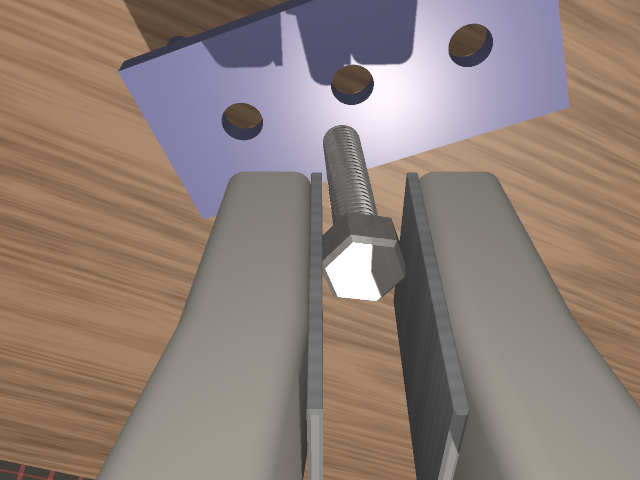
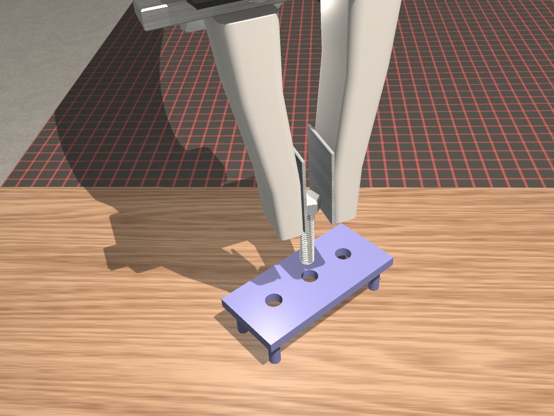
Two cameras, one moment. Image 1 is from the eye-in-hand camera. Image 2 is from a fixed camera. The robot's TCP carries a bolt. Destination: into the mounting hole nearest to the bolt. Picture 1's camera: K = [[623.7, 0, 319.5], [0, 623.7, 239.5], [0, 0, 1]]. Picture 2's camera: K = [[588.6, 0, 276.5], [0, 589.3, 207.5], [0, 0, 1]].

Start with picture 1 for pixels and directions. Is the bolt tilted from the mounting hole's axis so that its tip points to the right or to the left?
left

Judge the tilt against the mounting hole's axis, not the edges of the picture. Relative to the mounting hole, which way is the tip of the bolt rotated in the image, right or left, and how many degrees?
Left, 2 degrees

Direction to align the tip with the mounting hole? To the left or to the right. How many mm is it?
right, 3 mm

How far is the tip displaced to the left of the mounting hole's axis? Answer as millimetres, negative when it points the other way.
3

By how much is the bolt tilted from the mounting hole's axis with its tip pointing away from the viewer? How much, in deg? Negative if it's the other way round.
1

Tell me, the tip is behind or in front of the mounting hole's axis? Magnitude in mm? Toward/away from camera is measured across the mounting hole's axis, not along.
behind, 3 mm

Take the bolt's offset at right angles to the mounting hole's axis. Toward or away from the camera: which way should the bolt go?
Toward the camera

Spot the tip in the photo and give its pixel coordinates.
(341, 141)

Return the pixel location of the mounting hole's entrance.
(352, 85)

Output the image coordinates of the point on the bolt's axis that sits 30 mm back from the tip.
(362, 260)

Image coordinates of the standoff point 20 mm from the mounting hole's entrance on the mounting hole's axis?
(361, 143)

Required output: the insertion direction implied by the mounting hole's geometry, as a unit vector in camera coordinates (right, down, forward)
[-0.02, -0.62, 0.79]

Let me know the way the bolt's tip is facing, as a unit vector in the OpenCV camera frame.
[-0.06, -0.60, 0.80]

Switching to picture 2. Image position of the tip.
(306, 260)

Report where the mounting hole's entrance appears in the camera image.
(309, 276)

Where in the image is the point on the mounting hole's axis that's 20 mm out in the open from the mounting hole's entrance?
(309, 241)

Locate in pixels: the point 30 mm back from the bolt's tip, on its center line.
(307, 201)

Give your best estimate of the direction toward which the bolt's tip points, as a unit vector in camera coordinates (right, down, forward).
[0.03, 0.80, 0.60]

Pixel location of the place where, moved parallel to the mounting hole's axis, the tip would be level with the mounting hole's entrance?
(307, 282)

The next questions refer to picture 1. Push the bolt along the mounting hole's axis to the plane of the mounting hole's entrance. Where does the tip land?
(337, 103)

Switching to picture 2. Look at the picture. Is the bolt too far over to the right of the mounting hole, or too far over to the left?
left

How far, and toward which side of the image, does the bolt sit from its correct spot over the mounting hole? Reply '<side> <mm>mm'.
left 1mm
